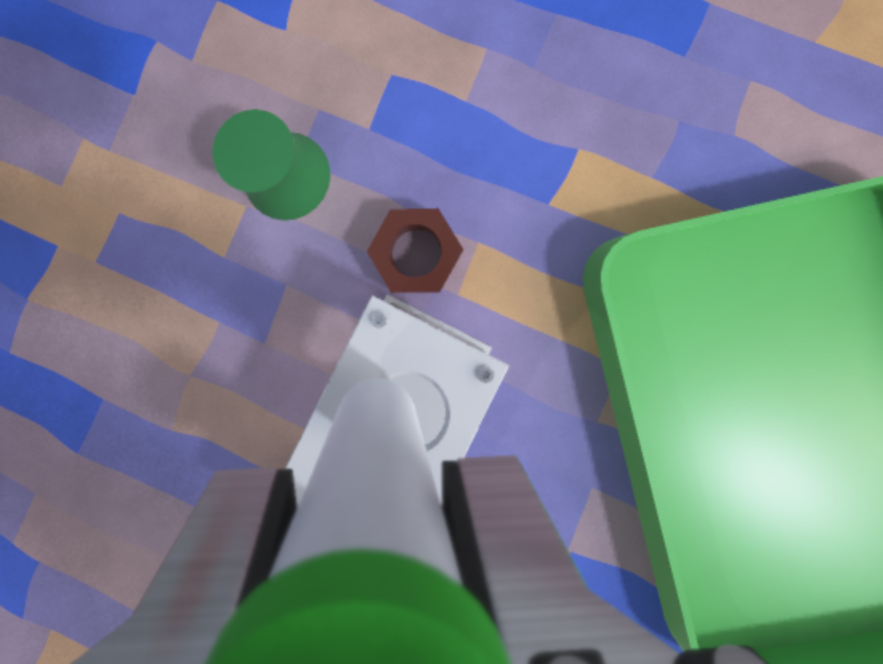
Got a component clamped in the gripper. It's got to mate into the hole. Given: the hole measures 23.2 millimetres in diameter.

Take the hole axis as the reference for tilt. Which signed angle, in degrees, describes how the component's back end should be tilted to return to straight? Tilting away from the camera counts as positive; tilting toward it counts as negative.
+3°
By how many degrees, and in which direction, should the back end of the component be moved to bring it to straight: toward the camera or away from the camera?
3°, away from the camera
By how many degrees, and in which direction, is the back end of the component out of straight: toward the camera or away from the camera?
3°, toward the camera
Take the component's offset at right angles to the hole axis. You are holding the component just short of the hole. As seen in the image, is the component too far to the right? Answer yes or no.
No
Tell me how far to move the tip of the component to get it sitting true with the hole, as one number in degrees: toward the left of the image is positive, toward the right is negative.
-6°
